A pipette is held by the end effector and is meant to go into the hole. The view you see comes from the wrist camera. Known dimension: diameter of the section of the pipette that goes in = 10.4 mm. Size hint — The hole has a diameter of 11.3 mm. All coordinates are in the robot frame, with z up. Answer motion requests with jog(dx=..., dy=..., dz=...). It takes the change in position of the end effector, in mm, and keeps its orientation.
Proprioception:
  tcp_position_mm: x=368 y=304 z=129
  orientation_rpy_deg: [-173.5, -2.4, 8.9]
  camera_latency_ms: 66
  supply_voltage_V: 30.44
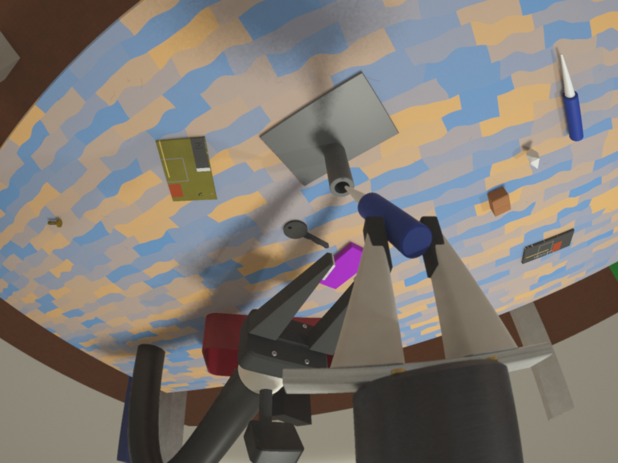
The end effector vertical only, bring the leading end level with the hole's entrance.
jog(dx=0, dy=0, dz=-7)
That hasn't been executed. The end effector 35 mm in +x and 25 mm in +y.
jog(dx=35, dy=25, dz=0)
